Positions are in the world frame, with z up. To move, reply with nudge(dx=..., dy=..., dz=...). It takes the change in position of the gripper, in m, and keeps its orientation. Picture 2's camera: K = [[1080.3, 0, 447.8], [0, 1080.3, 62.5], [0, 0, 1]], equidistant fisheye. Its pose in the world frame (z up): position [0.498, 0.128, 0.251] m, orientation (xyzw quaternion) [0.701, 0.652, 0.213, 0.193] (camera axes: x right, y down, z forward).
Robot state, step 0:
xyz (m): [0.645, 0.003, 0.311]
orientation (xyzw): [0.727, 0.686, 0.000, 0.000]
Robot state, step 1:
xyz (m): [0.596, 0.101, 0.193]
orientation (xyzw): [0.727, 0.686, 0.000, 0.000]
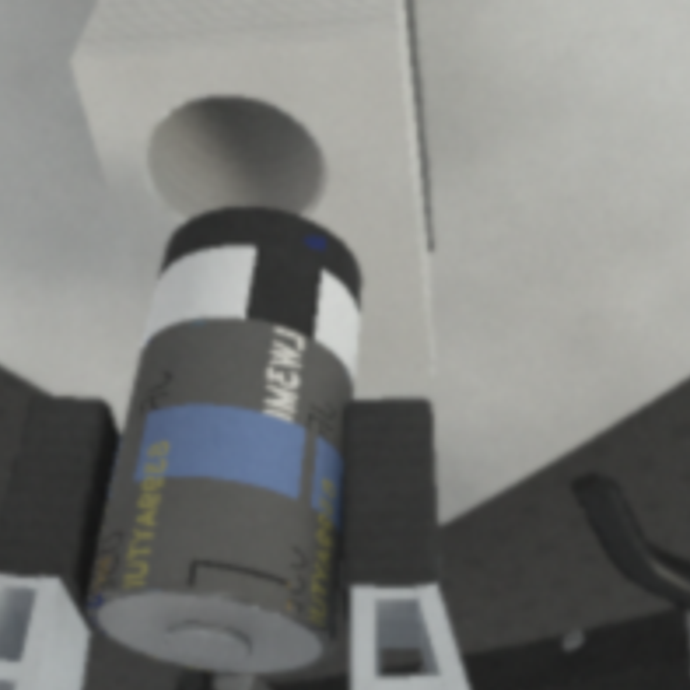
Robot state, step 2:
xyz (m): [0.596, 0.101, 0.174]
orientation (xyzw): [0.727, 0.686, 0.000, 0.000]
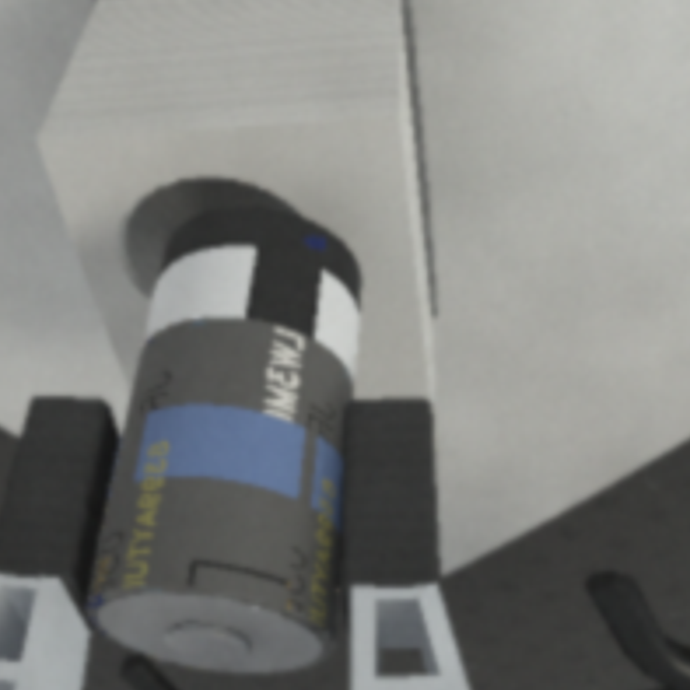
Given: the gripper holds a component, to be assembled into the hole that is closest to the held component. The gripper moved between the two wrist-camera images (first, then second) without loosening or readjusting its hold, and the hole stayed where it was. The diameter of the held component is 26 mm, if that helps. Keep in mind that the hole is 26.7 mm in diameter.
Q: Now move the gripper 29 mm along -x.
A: nudge(dx=-0.029, dy=0.000, dz=0.000)
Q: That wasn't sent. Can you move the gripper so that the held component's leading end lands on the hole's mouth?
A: nudge(dx=0.003, dy=-0.007, dz=-0.006)
